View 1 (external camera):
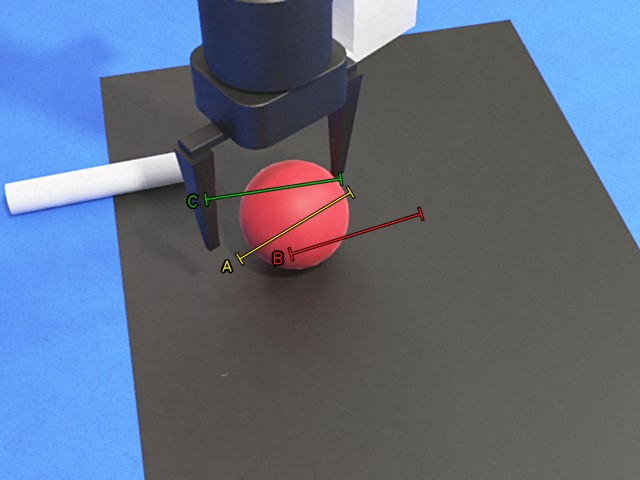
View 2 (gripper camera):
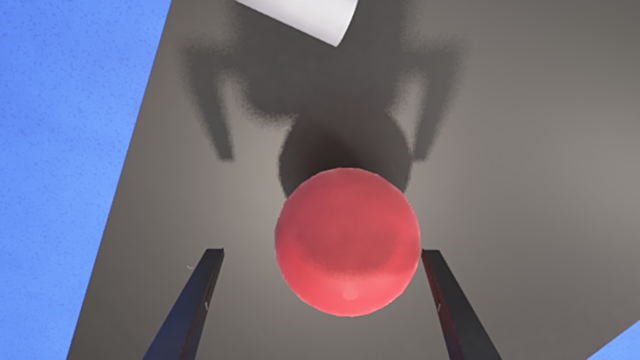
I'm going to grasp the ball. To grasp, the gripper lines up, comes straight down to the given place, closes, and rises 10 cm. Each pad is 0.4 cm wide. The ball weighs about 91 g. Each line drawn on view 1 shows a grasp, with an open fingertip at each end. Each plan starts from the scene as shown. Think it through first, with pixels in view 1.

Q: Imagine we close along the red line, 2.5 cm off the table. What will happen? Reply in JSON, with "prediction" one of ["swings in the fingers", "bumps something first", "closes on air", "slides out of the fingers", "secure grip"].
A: Open fingertips: [291, 254] and [420, 213]
Way in: a finger hits the ball at [287, 216].
Answer: {"prediction": "bumps something first"}

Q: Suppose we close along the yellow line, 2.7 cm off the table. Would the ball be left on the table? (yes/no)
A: Open fingertips: [239, 258] and [350, 192]
Way in: clear.
The fingers overlap it by 3.9 cm from their tips.
Width at the pads: 6.5 cm
Once gripped, the pads press on it head-on.
Weight: about 91 g
Center of mass: [294, 214], 0.3 cm horizontally from the middle of where it's gripped
The pads can hold that.
Answer: no
